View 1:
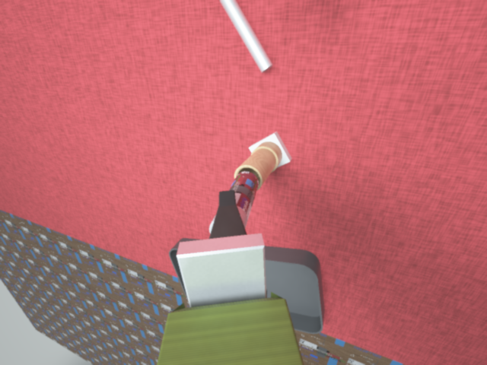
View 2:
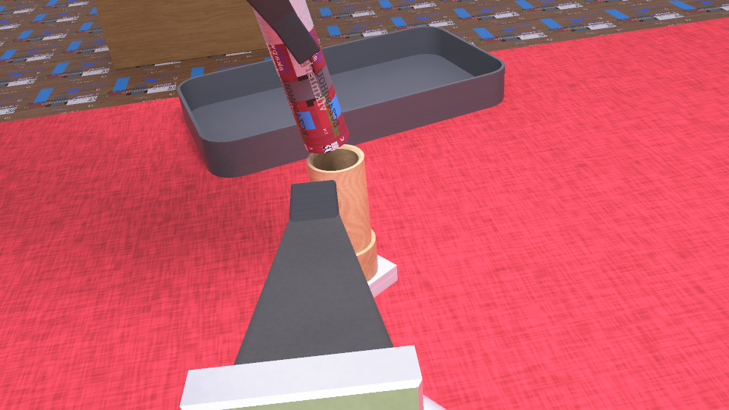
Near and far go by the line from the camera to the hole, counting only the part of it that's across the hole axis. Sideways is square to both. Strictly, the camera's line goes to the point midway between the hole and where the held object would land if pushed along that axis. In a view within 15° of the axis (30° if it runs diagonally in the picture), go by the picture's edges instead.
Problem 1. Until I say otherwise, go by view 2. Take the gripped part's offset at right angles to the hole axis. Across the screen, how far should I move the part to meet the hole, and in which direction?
2.7 mm to the right

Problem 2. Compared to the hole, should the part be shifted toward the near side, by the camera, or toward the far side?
Toward the far side, 2.7 mm.

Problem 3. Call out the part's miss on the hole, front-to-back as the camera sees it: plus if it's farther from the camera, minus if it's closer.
-2.7 mm

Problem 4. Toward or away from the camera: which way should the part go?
Away from the camera

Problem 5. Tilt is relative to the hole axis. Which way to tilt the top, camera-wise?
Away from the camera.

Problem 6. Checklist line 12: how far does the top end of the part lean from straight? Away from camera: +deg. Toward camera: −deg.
-2.4°

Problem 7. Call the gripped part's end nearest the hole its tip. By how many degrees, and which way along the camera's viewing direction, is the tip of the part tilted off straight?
2.4° away from the camera

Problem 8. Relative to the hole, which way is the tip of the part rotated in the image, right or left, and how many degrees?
Right, 10.7 degrees

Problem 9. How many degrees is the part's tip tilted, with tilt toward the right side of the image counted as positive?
10.7°
